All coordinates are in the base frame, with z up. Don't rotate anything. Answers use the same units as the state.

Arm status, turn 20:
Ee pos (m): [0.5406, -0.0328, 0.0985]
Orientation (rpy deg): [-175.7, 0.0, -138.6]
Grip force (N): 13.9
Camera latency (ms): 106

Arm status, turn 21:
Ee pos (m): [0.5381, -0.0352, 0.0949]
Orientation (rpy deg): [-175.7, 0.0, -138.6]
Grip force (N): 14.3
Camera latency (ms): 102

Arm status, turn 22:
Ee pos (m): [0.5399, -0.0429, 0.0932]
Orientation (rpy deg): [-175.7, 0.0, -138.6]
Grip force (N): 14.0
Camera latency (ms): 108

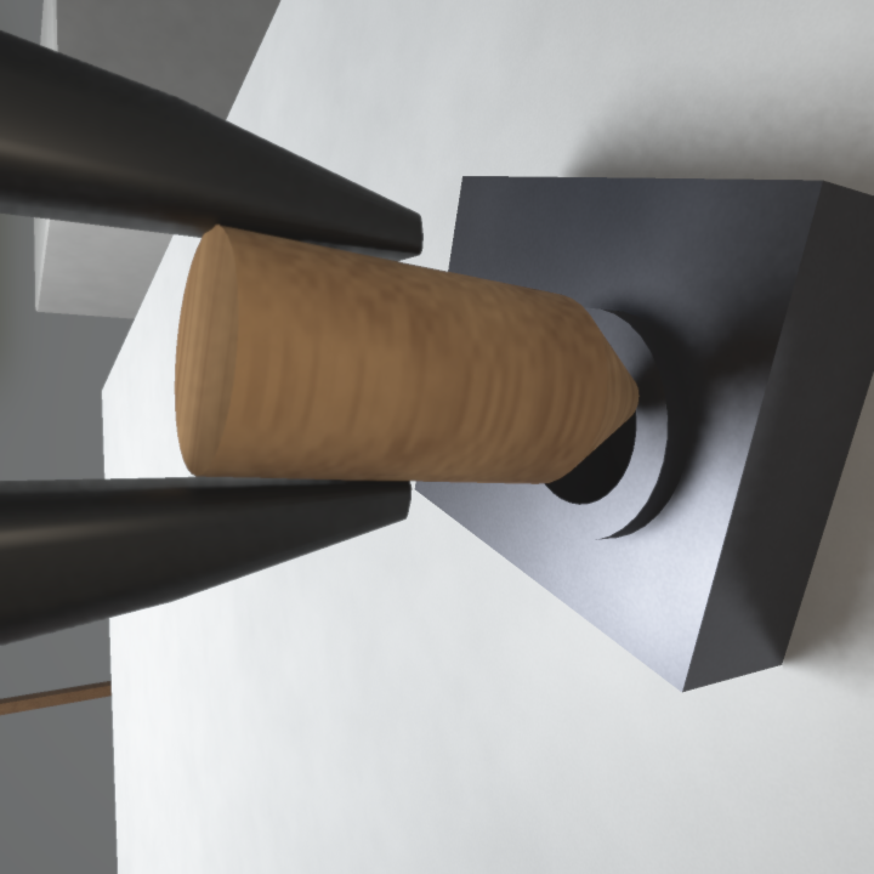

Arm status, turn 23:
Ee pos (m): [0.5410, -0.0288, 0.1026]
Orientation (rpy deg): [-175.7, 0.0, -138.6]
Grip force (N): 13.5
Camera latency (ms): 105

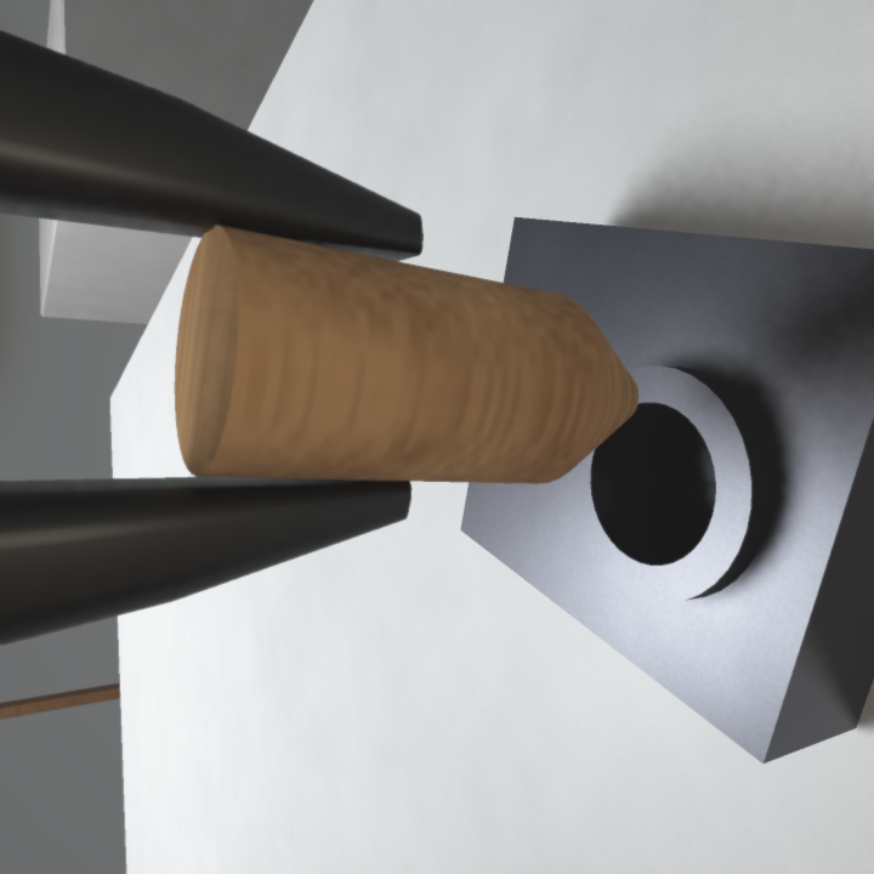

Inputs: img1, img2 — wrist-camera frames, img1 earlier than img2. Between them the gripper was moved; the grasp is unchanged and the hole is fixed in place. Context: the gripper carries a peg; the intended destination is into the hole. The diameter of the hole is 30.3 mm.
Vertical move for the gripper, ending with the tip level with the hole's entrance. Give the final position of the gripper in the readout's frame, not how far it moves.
[0.5410, -0.0288, 0.0905]
